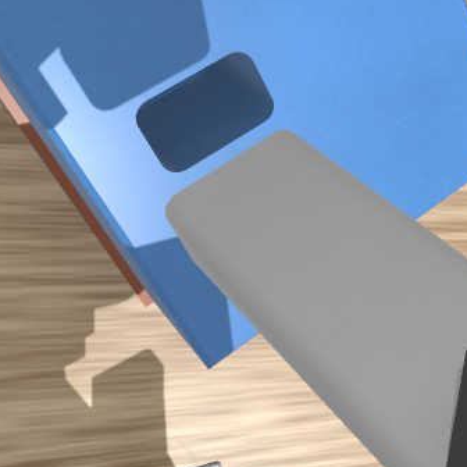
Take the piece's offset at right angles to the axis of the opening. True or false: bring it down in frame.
False
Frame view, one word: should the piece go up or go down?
up
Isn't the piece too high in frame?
No
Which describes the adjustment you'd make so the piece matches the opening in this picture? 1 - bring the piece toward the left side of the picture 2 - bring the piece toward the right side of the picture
2
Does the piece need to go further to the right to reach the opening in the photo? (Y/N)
Y
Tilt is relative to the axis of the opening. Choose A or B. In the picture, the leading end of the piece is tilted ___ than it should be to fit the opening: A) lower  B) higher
B
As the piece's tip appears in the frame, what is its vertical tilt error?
Tip tilted up
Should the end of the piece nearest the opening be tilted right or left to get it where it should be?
right
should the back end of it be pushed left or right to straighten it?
left
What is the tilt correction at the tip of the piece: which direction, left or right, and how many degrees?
Right, 2°
